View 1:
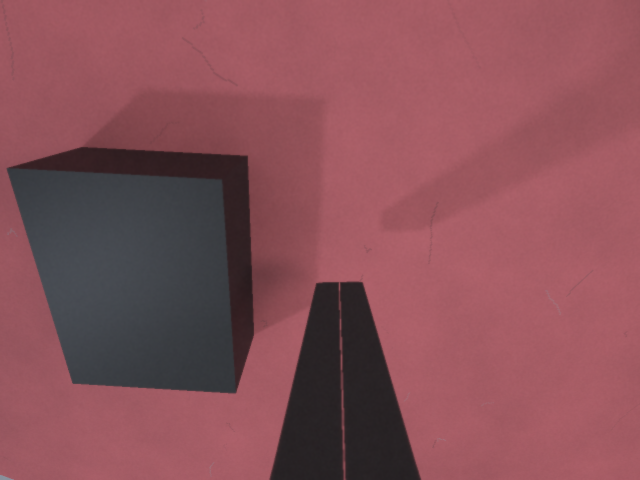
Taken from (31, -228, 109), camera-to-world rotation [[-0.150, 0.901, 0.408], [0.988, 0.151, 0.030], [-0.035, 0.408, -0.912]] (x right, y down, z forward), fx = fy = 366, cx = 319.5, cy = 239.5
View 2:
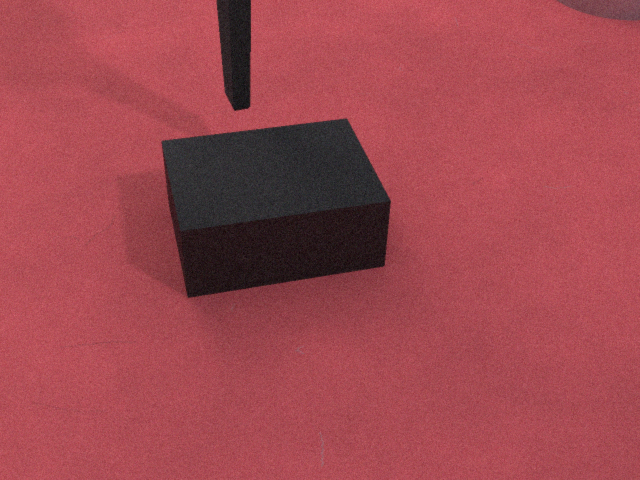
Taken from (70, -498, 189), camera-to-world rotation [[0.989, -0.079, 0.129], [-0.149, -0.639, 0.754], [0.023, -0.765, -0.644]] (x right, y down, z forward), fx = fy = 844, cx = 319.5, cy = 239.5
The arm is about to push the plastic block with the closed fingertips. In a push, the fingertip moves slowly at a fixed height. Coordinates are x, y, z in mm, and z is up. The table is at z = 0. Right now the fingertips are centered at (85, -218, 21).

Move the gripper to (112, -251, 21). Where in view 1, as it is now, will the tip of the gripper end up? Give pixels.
(216, 348)

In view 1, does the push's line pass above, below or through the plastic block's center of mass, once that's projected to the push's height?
Below it

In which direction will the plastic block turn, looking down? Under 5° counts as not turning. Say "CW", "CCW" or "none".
CW

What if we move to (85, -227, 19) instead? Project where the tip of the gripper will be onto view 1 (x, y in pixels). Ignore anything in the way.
(308, 280)

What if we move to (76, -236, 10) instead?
(283, 234)

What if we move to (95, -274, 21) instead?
(139, 291)
